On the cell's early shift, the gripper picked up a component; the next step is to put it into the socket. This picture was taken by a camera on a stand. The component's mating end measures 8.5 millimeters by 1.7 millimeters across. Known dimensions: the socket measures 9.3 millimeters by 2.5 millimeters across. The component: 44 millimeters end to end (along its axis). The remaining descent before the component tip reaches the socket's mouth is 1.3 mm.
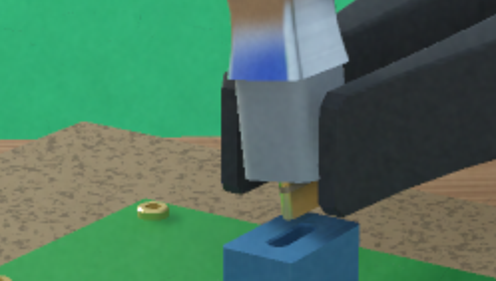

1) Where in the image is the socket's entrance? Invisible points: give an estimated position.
(292, 234)
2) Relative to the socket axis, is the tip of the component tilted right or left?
right
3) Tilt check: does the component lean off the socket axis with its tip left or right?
right
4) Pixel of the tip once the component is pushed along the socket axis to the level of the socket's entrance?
(303, 221)
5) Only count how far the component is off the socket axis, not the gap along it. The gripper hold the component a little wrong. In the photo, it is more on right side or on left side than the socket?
Right side
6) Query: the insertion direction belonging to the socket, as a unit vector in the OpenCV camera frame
[-0.02, 0.93, 0.36]
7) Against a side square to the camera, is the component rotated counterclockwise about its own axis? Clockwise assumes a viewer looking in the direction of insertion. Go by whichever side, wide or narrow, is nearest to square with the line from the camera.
no
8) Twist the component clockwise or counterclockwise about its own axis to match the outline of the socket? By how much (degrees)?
counterclockwise, 1°
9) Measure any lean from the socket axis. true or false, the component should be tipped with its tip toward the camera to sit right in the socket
false
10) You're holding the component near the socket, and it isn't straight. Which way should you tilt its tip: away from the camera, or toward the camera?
away
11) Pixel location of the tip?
(303, 211)
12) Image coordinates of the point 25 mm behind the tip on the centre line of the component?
(283, 21)
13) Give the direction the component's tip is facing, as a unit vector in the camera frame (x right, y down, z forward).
[0.10, 0.96, 0.28]
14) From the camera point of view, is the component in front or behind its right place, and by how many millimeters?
Behind, 5.2 mm
